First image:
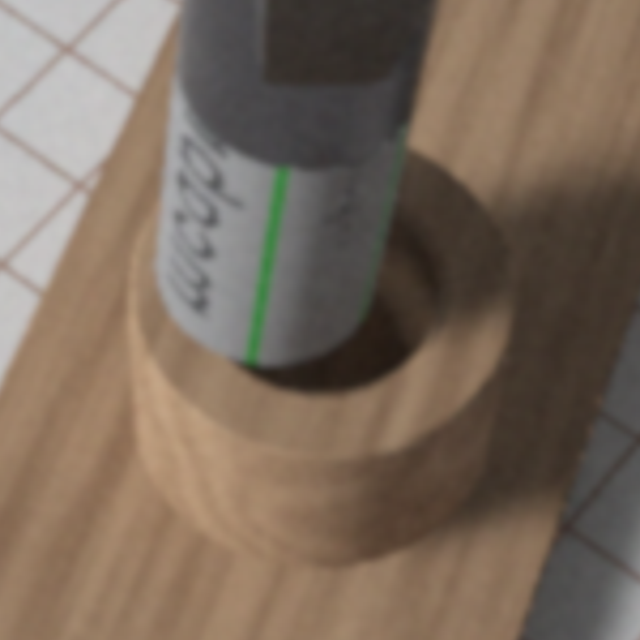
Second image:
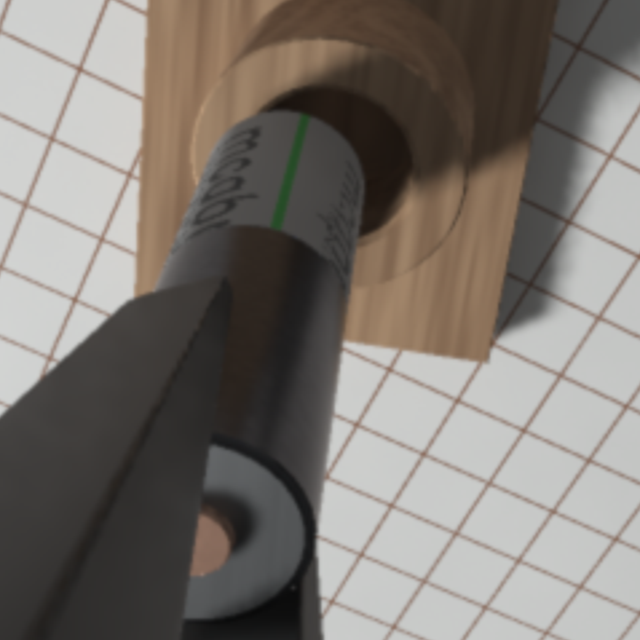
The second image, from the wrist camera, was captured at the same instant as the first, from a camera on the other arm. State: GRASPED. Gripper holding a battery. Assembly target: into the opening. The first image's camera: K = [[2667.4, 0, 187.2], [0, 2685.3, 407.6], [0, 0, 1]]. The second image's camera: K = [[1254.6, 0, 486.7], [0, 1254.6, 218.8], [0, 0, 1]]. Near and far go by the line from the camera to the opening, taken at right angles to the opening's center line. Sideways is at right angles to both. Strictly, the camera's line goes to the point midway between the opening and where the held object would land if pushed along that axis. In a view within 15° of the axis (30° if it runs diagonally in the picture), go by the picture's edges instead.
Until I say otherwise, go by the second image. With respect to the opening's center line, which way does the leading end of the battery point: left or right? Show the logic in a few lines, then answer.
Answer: Leading end at [285, 183]
50 mm back along its center line: [227, 397]
If it were straight, that would be at [196, 395]
The difference has a component of 30.1 px right
At about 10.32 px/mm, that's 30.1 / 10.32 = 2.9 mm
Its back end leans asin(2.9 / 50) = 3° that way, so its leading end points left
Final answer: Left
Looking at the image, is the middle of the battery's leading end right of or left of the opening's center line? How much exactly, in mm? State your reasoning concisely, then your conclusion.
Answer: Leading end at [285, 183], opening at [329, 169]
Gap along the axis ≈ 2.5 mm
Pushed straight in, it lands at [288, 175]
Its miss has a component of 35.9 px left
Scale that way ≈ 7.47 px/mm
Offset = 35.9 / 7.47 = 4.8 mm
Final answer: 4.8 mm left
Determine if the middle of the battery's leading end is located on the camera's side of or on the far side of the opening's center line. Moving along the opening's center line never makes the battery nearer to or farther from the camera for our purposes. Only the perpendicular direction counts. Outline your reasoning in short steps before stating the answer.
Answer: The second image: leading end at [285, 183], opening at [329, 169]
The first image: leading end at [265, 270], opening at [323, 286]
Let g be the gap along the axis, d the offset away from the second image's camera, and s the offset to the right in the second image
s ≈ -4.8 mm
In the second image it looks 3.6 mm out along the axis: 0.43 g + 0.9 d + 0.03 s = 3.6
In the first image it looks 1.0 mm out along the axis: 0.53 g - 0.75 d - 0.41 s = 1.0
Solving: g = 2.4 mm, d = 3.0 mm
Final answer: Far side
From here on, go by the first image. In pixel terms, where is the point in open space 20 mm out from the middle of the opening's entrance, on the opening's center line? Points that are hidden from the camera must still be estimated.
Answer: [333, 168]
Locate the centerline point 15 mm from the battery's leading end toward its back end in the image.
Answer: [279, 184]
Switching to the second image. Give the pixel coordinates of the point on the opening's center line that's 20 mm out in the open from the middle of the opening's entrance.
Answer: [305, 237]
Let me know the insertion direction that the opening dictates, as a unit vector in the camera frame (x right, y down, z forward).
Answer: [0.03, -0.44, 0.90]
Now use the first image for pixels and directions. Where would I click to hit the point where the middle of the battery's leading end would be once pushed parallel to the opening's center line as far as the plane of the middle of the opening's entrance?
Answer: [264, 284]
